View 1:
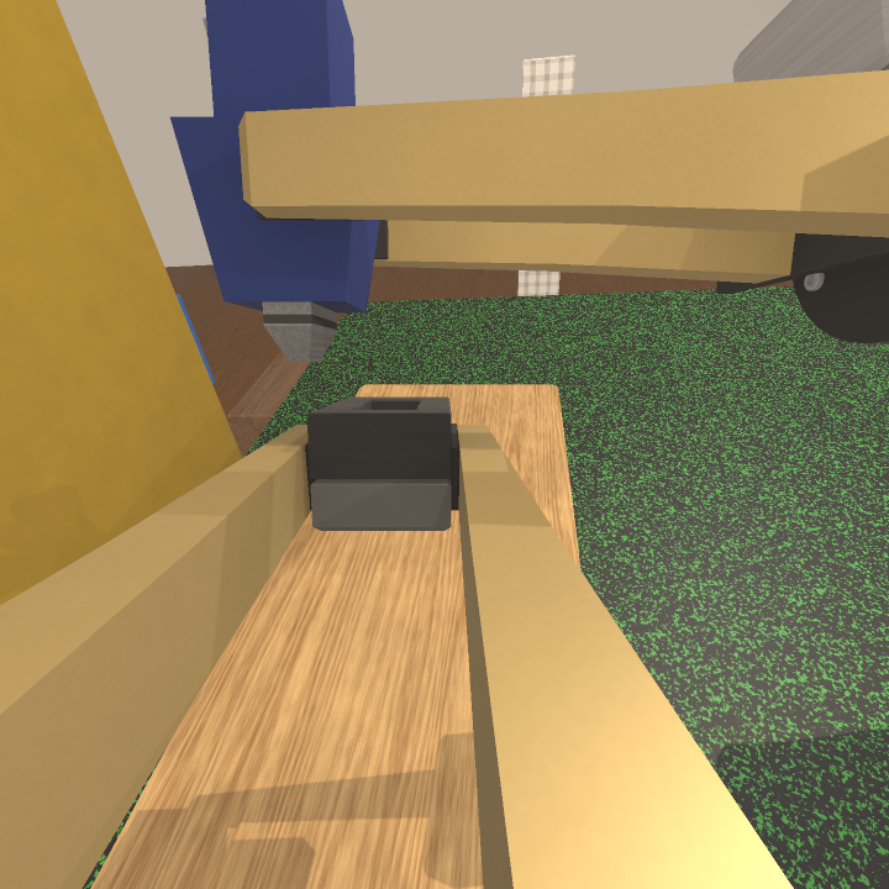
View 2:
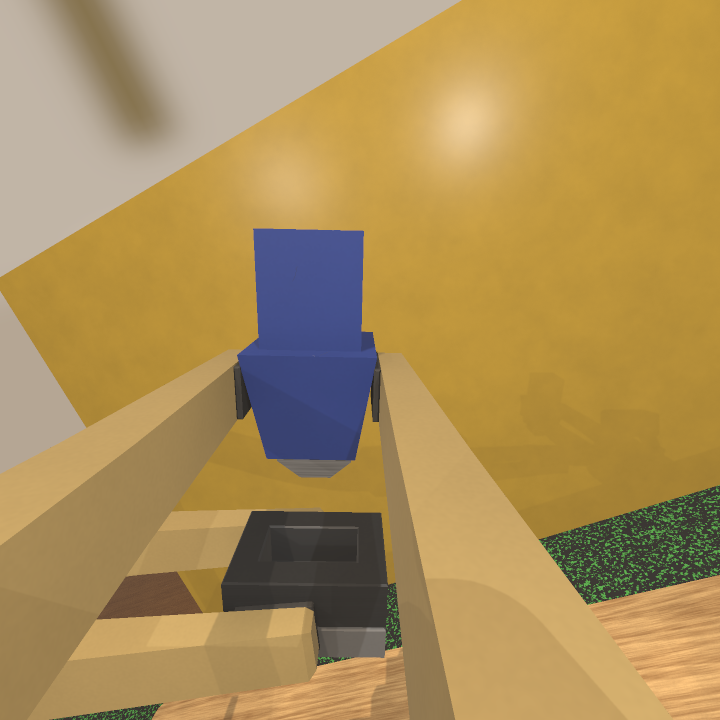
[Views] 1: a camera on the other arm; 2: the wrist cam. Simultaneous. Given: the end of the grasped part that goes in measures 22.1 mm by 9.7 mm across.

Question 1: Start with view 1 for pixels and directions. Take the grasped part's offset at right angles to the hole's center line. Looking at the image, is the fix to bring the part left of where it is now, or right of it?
The fix is to bring it right.
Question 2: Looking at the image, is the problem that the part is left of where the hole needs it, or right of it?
It's left of it.
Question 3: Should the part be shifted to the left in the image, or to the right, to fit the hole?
It should be shifted to the right.
